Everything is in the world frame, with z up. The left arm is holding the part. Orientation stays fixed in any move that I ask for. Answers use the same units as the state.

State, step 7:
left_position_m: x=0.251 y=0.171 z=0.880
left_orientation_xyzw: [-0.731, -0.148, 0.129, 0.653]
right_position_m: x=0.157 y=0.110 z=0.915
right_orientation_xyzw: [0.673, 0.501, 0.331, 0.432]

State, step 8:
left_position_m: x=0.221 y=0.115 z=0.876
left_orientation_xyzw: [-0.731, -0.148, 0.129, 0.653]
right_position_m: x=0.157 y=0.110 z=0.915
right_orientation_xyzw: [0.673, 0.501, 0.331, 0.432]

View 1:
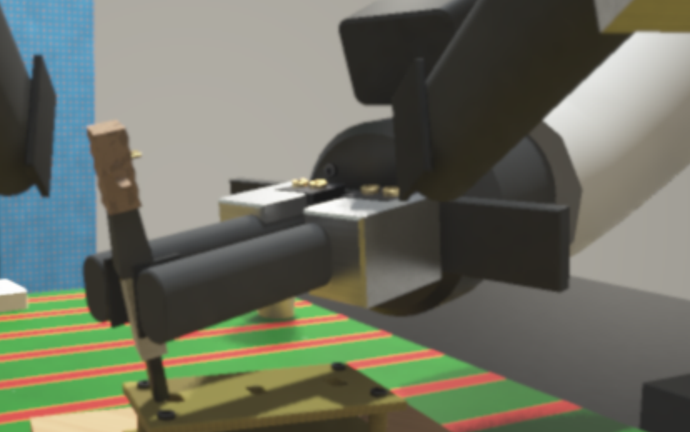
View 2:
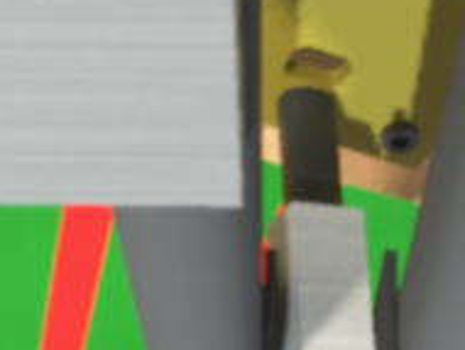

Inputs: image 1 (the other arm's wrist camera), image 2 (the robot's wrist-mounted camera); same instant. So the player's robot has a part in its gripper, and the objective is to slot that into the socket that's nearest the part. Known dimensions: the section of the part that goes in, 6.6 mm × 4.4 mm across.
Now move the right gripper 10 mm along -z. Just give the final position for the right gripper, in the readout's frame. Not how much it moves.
x=0.157 y=0.110 z=0.905
